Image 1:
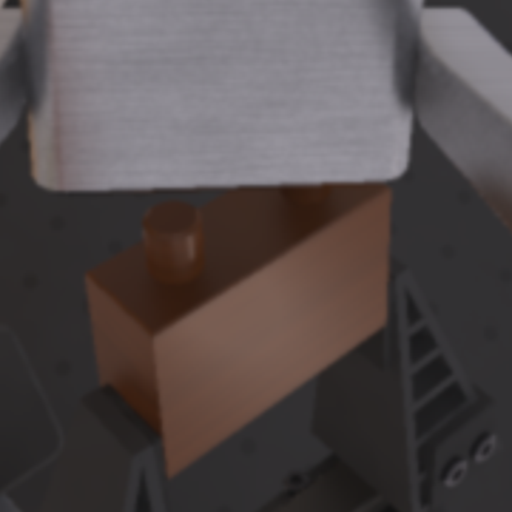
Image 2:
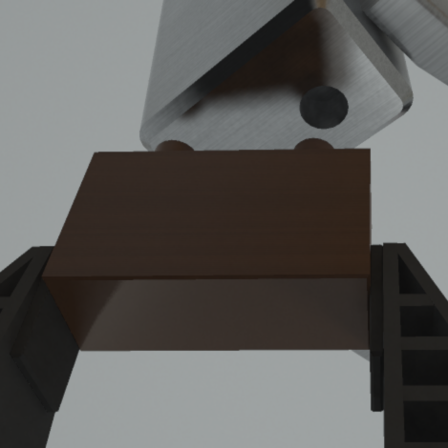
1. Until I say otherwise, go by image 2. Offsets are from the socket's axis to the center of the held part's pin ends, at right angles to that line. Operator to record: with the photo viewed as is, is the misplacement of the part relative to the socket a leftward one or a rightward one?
Leftward
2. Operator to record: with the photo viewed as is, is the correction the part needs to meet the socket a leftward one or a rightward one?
Rightward
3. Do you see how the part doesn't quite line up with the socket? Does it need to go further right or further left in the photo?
It needs to go further right.
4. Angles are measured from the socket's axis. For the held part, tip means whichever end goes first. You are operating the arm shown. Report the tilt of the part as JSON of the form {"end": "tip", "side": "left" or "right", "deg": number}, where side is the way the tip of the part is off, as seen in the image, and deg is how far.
{"end": "tip", "side": "right", "deg": 6}
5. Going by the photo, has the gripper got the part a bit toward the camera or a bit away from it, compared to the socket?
A bit toward the camera, 4 mm.
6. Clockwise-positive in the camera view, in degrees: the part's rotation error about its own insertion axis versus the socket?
35°
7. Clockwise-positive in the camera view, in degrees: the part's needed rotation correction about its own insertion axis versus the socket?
-35°
